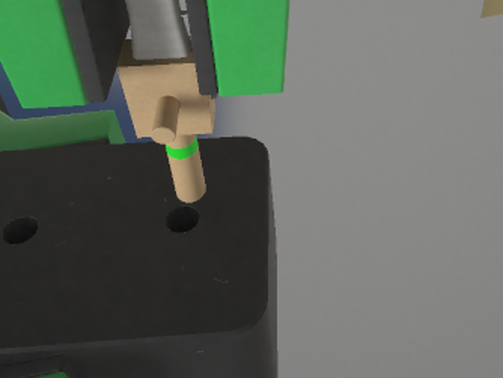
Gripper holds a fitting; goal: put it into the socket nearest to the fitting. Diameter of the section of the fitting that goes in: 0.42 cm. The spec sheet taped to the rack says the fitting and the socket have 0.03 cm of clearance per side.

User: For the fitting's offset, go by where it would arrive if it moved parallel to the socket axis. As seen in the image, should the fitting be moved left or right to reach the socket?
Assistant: Left
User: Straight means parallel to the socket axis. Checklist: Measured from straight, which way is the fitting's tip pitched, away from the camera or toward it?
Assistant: The tip is pitched 5° away from the camera.
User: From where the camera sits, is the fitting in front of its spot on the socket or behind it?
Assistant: behind
